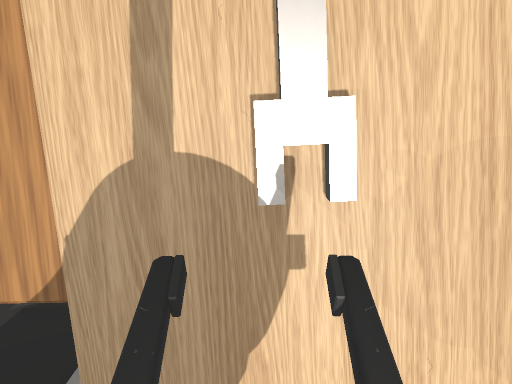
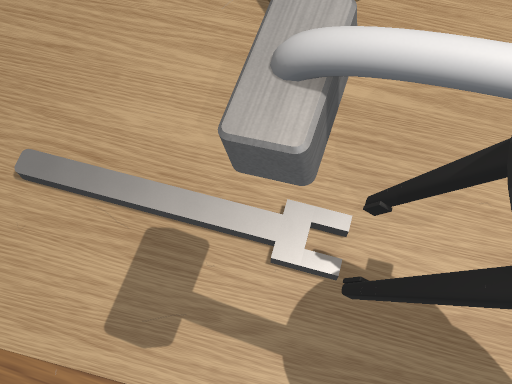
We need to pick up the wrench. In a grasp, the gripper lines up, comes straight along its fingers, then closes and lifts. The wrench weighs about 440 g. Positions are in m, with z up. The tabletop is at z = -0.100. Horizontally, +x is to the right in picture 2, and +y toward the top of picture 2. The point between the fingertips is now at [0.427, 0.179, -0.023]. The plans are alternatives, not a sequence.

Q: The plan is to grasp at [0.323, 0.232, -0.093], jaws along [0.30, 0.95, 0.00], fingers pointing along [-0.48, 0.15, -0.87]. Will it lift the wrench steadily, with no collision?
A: Yes.

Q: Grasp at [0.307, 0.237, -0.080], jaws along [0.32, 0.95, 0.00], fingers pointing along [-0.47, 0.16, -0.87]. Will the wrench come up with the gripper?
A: No

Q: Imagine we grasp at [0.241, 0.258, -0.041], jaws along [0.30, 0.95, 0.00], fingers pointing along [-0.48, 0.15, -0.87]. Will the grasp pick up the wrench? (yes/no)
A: no
